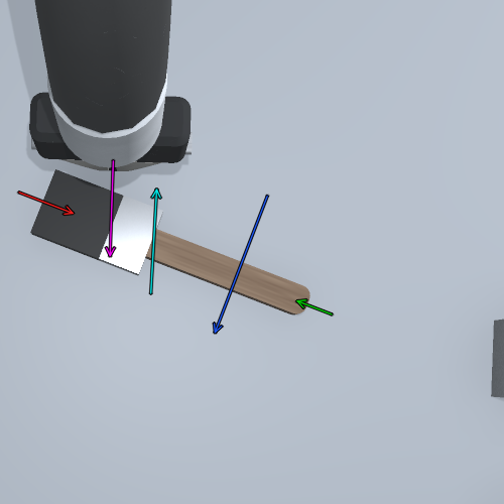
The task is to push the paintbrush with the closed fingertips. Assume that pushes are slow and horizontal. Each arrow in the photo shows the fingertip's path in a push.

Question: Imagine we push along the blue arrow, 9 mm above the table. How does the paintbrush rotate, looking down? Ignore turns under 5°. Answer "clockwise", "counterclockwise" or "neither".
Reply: clockwise
